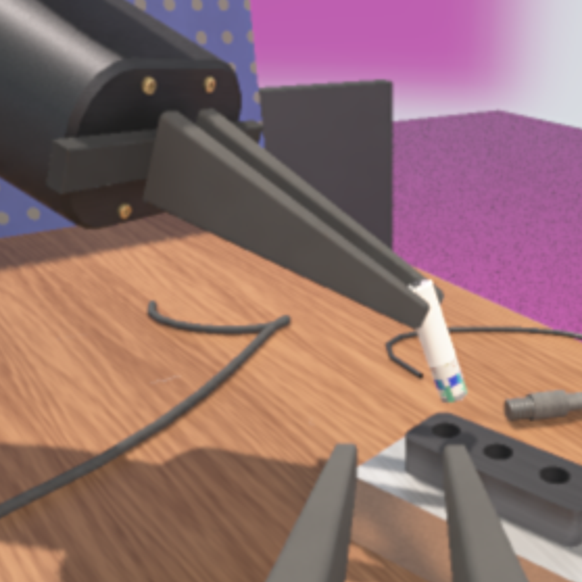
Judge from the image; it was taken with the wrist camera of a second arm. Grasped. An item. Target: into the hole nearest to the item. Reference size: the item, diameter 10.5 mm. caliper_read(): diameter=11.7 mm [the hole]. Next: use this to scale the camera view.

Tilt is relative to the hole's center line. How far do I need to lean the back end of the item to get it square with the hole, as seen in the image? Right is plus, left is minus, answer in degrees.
20°

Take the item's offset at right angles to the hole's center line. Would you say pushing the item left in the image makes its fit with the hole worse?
No

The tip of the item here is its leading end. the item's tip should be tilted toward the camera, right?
no

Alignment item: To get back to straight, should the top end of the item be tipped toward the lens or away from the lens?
The top end should be tipped 6° toward the lens.
